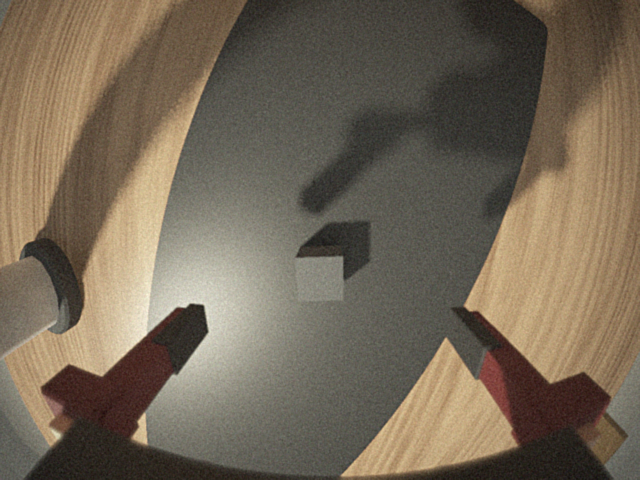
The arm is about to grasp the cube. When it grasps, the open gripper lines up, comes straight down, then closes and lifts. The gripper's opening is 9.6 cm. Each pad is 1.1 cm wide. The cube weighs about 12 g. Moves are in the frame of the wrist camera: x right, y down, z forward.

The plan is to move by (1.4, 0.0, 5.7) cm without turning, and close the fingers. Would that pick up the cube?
No.

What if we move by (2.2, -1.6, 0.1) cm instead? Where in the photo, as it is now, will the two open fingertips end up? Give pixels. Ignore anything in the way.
(259, 282) and (492, 280)

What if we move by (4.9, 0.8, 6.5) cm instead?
(325, 304) and (469, 301)
